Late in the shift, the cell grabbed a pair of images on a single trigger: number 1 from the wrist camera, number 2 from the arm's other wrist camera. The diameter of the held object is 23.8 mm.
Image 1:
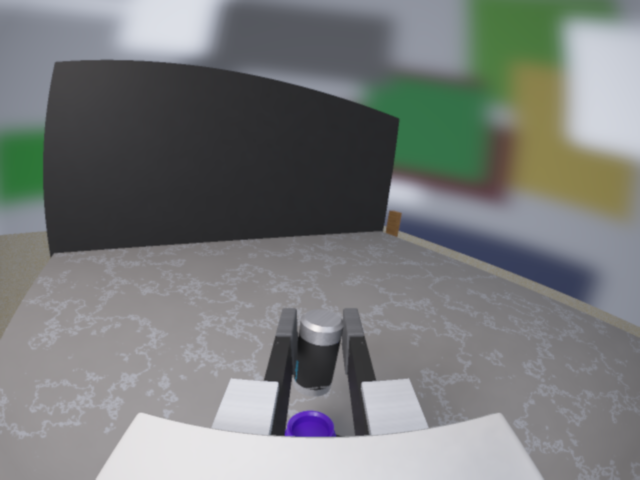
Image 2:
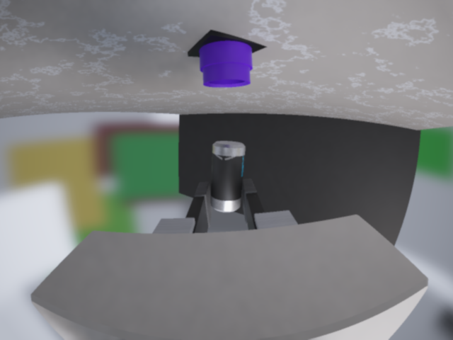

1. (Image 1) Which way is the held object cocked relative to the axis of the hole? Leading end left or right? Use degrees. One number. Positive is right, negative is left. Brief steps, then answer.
Leading end at (311, 385)
50 mm back along its center line: (322, 318)
If it were straight, that would be at (314, 318)
The difference has a component of 8.8 px right
At about 1.85 px/mm, that's 8.8 / 1.85 = 4.8 mm
Its tail end leans asin(4.8 / 50) = 6° that way, so its leading end points left
So: -6
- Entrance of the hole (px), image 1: (310, 426)
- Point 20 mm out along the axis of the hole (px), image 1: (311, 409)
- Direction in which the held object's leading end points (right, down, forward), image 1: [-0.13, 0.97, 0.22]
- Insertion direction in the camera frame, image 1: [-0.04, 0.97, 0.22]
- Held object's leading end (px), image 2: (229, 142)
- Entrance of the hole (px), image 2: (226, 83)
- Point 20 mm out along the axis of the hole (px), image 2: (227, 111)
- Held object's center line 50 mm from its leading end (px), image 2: (225, 205)
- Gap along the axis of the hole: 42.9 mm
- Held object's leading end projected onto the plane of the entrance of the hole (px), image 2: (227, 83)
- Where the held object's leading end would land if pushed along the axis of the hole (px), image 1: (310, 426)
